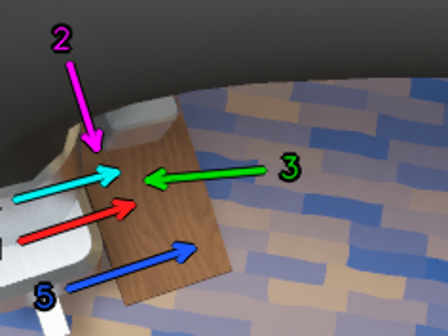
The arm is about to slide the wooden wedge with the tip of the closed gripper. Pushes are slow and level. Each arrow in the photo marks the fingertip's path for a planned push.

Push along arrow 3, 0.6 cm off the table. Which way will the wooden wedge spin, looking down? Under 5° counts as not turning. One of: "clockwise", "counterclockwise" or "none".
none
